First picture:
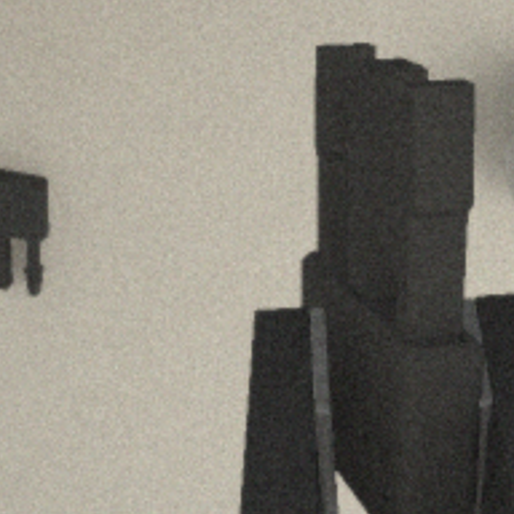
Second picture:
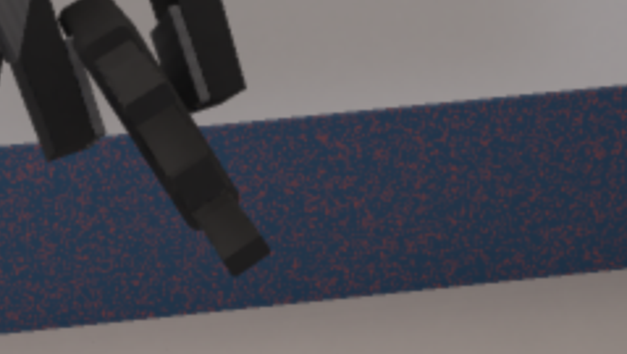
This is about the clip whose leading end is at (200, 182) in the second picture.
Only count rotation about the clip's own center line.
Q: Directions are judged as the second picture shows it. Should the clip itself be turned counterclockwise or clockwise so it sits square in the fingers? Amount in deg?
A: 16.8° clockwise
